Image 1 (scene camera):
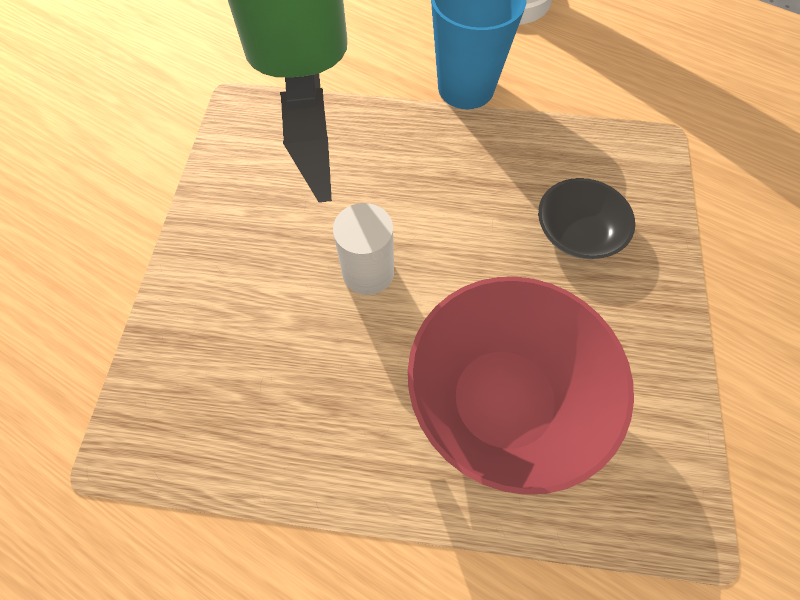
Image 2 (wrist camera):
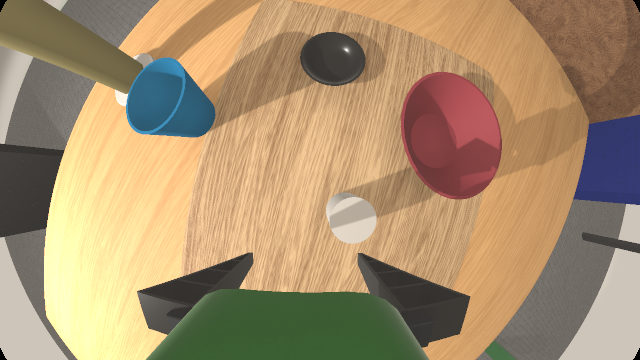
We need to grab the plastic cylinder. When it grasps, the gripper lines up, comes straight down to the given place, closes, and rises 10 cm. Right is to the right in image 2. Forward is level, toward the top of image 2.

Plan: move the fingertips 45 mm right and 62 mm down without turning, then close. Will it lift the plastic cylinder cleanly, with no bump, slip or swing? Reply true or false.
false

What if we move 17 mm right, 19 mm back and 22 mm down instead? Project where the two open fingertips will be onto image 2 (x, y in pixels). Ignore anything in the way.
[279, 270] and [370, 269]

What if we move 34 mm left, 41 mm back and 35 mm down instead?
[232, 282] and [313, 286]
